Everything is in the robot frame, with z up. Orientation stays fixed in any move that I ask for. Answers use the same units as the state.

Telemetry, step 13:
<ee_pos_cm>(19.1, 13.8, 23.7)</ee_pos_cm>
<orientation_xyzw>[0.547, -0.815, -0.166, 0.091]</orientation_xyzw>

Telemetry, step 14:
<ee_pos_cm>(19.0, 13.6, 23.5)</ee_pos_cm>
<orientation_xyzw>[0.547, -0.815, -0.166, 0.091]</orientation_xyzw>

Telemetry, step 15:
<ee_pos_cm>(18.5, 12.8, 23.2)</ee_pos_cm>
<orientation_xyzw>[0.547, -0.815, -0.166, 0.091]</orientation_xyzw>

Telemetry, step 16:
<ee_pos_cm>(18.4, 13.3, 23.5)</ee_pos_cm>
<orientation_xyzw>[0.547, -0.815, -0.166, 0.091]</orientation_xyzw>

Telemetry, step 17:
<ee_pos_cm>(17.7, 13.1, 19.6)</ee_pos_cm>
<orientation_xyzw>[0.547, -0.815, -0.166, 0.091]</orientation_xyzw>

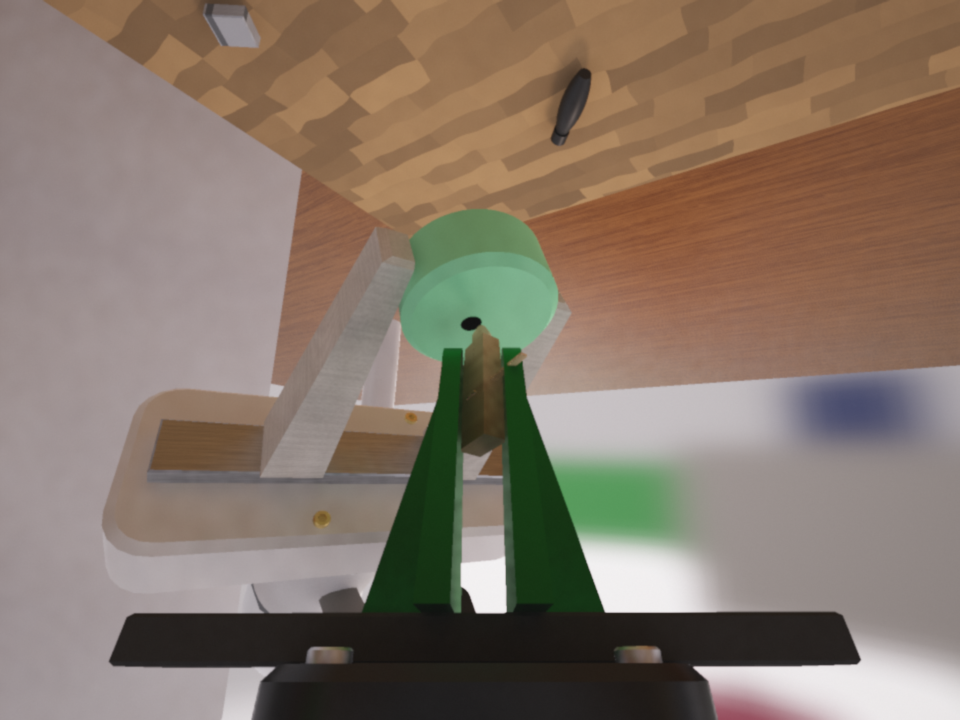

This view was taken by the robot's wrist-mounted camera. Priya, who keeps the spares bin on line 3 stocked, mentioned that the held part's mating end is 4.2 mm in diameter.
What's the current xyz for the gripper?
(17.7, 13.1, 19.6)
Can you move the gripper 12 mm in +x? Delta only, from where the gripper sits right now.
(1.2, 0.0, 0.0)
